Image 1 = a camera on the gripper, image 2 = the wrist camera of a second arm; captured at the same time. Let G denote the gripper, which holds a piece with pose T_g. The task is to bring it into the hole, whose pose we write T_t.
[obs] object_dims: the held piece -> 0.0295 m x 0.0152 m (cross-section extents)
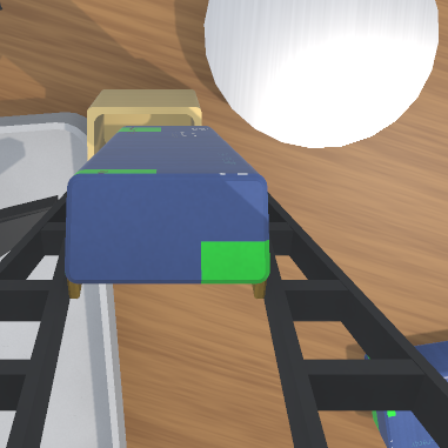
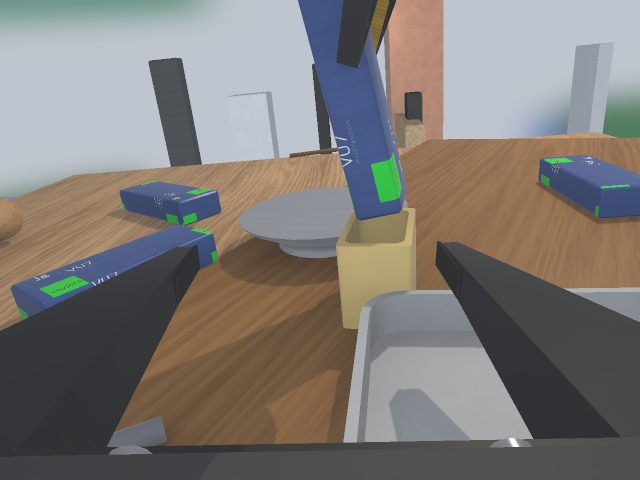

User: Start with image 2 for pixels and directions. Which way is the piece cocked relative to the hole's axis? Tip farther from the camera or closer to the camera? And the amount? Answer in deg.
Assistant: 1 degree closer

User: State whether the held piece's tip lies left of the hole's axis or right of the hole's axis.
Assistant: Right

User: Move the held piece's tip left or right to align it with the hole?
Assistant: Left

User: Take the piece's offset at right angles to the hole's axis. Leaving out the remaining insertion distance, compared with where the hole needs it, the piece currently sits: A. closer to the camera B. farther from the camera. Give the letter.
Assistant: B

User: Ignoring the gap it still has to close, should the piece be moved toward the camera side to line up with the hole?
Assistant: Yes
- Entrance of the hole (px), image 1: x=144, y=142
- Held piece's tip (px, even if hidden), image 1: x=166, y=150
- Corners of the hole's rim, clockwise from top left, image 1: x=93, y=113, x=194, y=113, x=194, y=170, x=94, y=170
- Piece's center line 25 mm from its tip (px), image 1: x=166, y=164
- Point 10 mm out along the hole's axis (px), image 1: x=142, y=152
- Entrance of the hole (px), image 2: x=378, y=225
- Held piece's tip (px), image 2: x=383, y=204
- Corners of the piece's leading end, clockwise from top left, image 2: x=369, y=197, x=404, y=189, x=399, y=212, x=359, y=221
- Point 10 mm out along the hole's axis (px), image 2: x=377, y=196
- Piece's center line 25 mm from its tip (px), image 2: x=366, y=133
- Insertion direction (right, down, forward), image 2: [0.09, 0.93, 0.36]
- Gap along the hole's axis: 5.2 mm
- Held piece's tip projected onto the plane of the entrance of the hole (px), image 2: x=384, y=218
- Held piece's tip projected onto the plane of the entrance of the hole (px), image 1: x=166, y=145
